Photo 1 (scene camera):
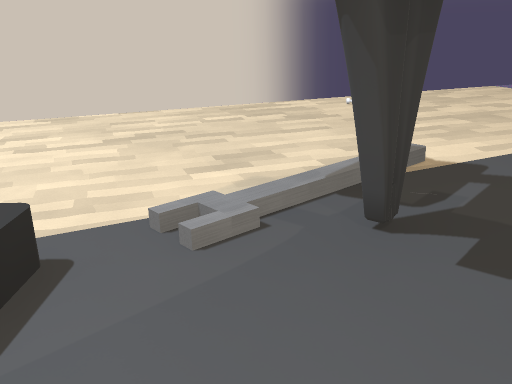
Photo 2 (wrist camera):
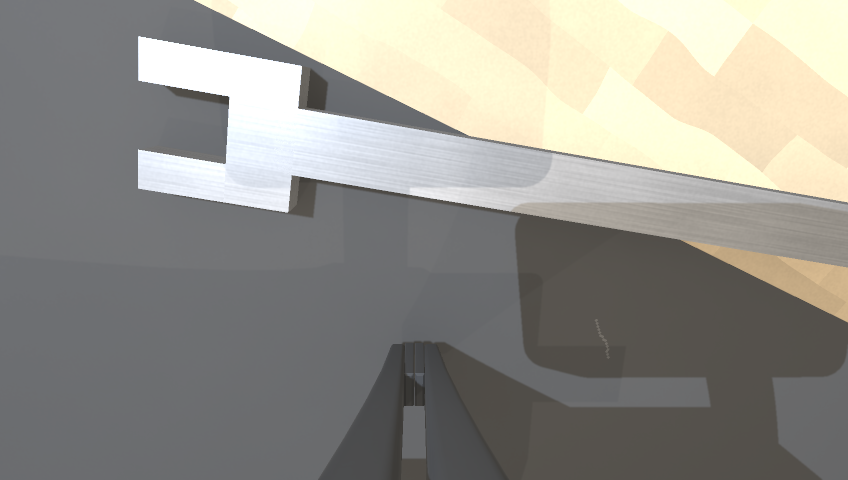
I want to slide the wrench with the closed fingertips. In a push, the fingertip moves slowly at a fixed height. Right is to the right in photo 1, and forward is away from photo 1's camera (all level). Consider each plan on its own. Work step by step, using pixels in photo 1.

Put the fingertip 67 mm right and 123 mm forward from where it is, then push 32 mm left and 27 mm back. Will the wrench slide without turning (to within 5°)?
Center of mass: (308, 185)
Path: (439, 144) to (401, 156)
The line of the push goes through the center of mass.
That leaves almost no lever to turn it.
Answer: Yes.

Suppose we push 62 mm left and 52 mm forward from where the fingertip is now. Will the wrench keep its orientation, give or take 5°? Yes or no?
Center of mass: (308, 185)
Path: (381, 217) to (232, 182)
Looking along the push, its line passes 19 mm left of the center of mass.
Pushing on the left turns it clockwise.
Answer: No

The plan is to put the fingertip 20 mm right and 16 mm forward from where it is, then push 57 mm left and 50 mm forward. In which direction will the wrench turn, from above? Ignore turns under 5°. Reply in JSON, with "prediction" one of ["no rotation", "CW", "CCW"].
Center of mass: (308, 185)
Path: (419, 202) to (280, 173)
Looking along the push, its line passes 7 mm right of the center of mass.
Pushing on the right turns it counterclockwise.
Answer: {"prediction": "CCW"}
